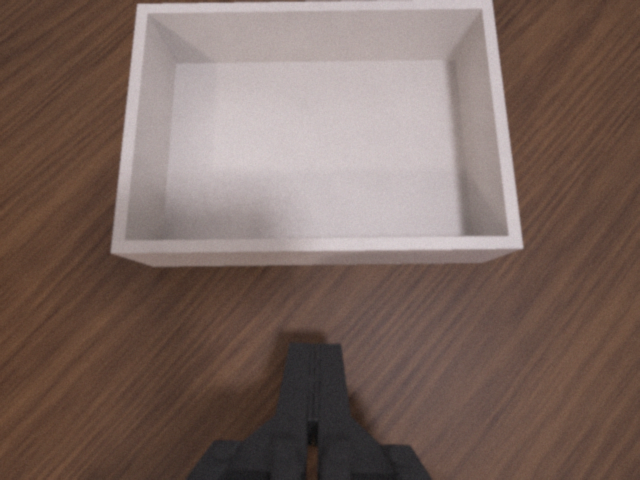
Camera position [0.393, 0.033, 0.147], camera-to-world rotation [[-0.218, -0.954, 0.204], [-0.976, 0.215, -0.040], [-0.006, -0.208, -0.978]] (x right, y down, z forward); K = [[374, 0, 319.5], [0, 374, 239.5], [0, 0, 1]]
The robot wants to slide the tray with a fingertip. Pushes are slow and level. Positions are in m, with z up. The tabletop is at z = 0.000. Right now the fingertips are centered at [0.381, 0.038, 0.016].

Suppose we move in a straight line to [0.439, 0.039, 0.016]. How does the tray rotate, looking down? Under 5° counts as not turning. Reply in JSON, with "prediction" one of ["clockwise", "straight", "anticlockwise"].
{"prediction": "clockwise"}
